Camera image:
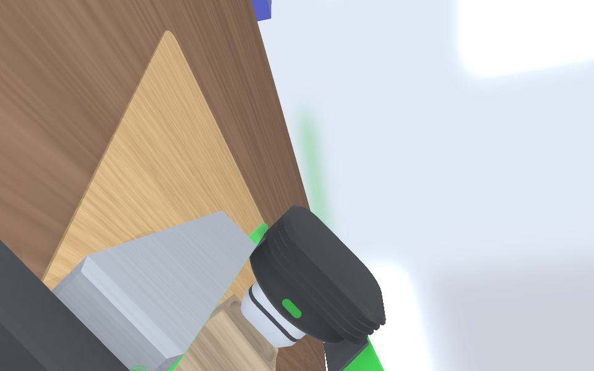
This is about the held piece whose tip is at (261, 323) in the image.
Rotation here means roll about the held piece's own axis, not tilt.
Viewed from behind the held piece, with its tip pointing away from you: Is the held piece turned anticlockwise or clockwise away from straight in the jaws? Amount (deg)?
1 deg clockwise

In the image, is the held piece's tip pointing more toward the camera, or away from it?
away
